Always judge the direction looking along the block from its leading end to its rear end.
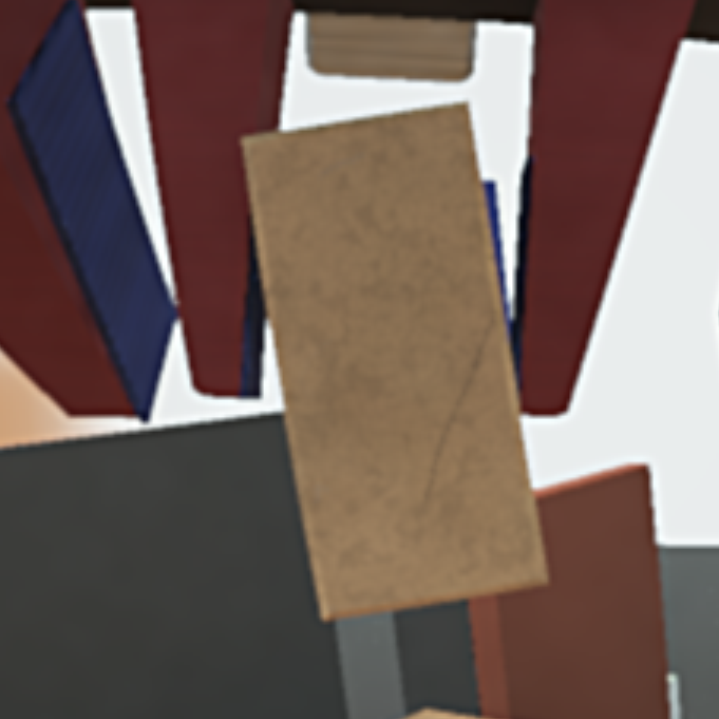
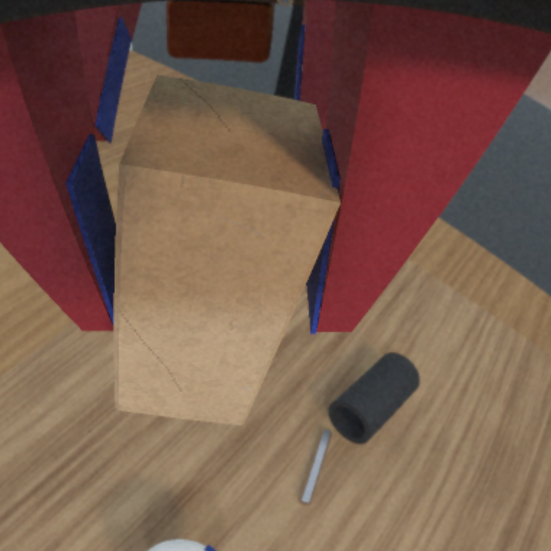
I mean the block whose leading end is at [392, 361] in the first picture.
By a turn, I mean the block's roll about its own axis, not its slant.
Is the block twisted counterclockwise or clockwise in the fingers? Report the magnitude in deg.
13° counterclockwise
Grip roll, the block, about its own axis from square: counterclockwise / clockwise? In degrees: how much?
13° counterclockwise
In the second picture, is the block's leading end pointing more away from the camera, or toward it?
Away
